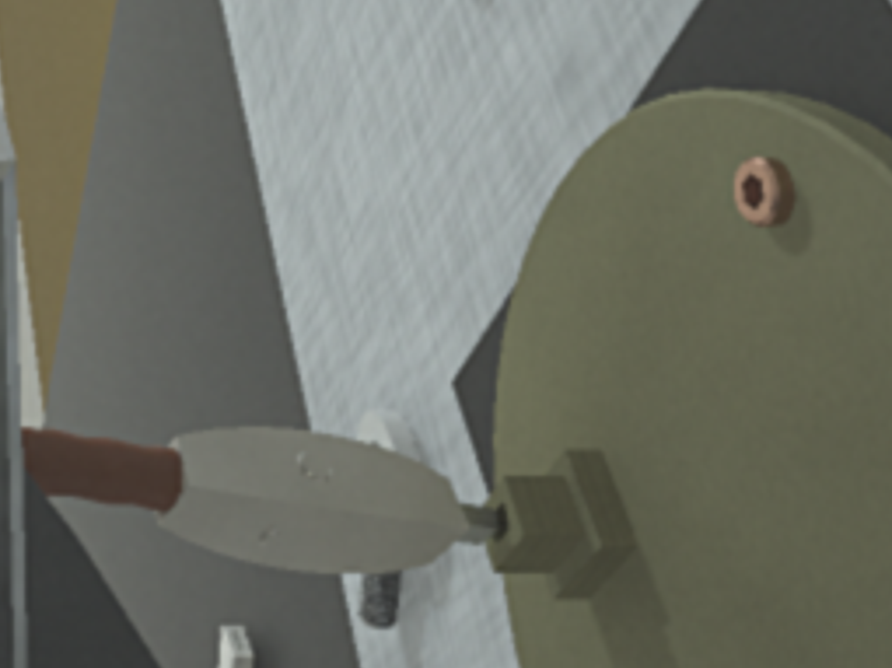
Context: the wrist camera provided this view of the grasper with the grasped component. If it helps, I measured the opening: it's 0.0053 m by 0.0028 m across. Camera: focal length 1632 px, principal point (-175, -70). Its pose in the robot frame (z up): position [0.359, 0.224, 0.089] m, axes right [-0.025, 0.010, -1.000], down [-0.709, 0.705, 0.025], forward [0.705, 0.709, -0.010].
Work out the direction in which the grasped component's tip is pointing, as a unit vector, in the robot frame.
[0.00, 0.34, -0.94]
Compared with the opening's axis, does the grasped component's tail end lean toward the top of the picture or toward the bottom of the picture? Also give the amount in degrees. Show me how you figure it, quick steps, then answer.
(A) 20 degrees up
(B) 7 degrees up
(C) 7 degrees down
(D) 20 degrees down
Tip at (485, 528)
30 mm back along its center line: (229, 489)
If it were straight, that would be at (200, 527)
The difference has a component of 37.3 px toward the top of the picture
At about 10.57 px/mm, that's 37.3 / 10.57 = 3.5 mm
Its tail end leans asin(3.5 / 30) = 7° that way, so its tip points toward the bottom of the picture
Answer: B
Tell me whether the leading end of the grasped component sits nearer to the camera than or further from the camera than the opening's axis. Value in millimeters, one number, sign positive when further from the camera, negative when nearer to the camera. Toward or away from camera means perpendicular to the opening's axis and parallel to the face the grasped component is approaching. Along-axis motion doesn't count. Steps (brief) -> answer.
Tip at (485, 528), opening at (498, 524)
Gap along the axis ≈ 0.8 mm
Pushed straight in, it lands at (492, 528)
Its miss has a component of 6.3 px further from the camera
Scale that way ≈ 4.37 px/mm
Offset = 6.3 / 4.37 = 1.4 mm
Answer: 1.4
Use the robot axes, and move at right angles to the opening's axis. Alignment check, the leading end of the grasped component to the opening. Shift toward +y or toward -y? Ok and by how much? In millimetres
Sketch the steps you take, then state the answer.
Move toward the bottom of the picture ≈ -0.3 mm, along [-0.91, 0.42, 0.03]
Move further from the camera ≈ -1.4 mm, along [0.42, 0.90, 0.06]
y: -0.3 × 0.42 + -1.4 × 0.9 = -1.4 mm
Answer: -y, 1.4 mm
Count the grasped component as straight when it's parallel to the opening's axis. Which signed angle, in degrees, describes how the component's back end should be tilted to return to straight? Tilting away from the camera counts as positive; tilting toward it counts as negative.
+14°
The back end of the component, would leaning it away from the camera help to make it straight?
Yes
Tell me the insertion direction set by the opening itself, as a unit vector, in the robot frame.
[0.00, 0.07, -1.00]
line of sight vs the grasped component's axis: 52 degrees
